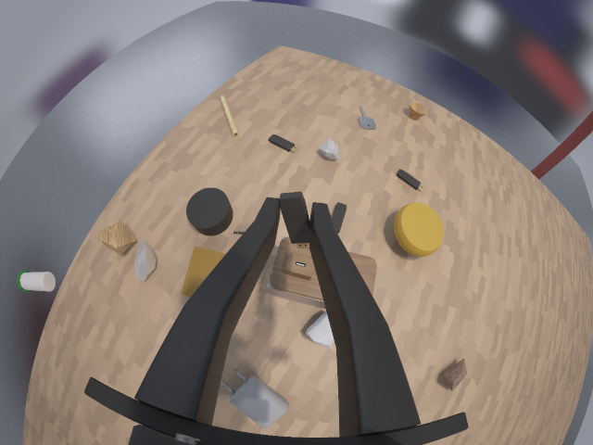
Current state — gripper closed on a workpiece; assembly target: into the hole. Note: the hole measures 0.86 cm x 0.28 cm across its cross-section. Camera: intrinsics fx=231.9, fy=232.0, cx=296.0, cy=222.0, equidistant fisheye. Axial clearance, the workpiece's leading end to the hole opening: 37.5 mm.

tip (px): [303, 247]
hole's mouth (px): [300, 264]
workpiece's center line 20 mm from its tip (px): [298, 225]
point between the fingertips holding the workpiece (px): [295, 211]
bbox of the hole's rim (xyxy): [295, 261, 305, 266]
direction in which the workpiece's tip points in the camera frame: [0.19, 0.70, 0.69]
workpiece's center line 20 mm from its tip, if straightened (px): [307, 234]
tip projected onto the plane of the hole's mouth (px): [299, 264]
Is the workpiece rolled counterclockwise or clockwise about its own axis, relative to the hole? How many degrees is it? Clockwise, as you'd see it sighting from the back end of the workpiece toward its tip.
9.4° counterclockwise
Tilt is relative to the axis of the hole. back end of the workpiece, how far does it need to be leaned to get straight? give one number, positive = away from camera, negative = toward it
-14.1°
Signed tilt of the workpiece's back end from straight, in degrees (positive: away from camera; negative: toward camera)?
+14.1°
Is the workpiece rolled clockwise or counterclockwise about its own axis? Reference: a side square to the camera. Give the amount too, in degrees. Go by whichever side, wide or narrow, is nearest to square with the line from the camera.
16.1° clockwise
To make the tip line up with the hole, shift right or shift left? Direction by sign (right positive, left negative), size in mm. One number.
1
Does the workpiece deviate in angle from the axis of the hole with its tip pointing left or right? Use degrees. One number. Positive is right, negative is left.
18.2
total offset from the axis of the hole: 1 mm
